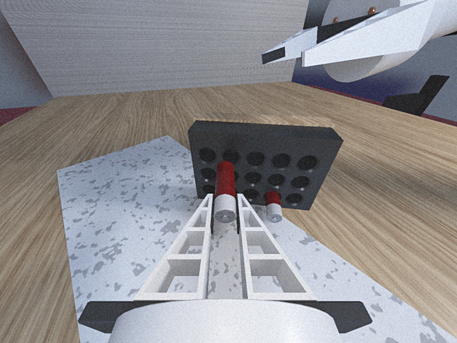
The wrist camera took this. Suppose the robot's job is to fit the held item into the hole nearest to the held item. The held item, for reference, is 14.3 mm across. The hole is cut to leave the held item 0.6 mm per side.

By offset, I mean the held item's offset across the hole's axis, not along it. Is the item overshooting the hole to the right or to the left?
left

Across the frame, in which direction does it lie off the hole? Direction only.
left

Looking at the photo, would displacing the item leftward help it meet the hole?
No

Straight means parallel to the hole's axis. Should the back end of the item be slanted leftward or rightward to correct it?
It should be slanted leftward.

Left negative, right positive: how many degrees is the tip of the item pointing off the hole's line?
-8°
